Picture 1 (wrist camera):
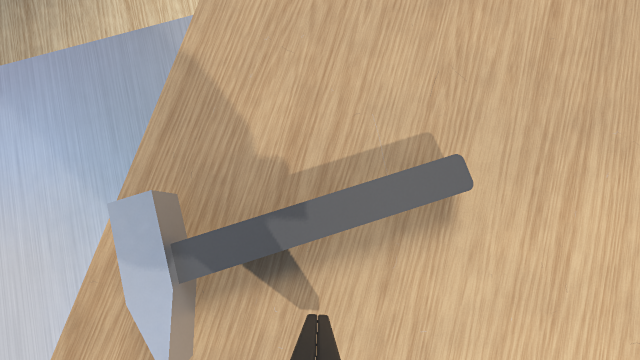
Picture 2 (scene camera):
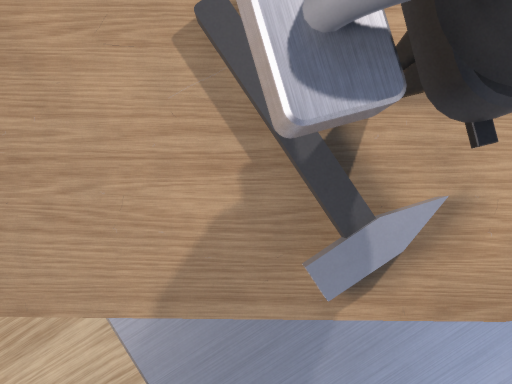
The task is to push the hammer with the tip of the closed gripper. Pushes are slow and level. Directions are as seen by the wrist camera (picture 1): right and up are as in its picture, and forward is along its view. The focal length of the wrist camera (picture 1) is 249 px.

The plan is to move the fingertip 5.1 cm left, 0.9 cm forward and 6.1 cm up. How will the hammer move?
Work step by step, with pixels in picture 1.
The push goes from [317, 319] to [232, 208].
In picture 1, it goes mostly up.
The center of mass is at [177, 257]. Projected to the push's height, it's at [181, 256].
The push's line passes right of the center of mass.
Pushing up, right of the center of mass, turns it counterclockwise.
Answer: It slides, and turns counterclockwise by about 35° (seen from above).
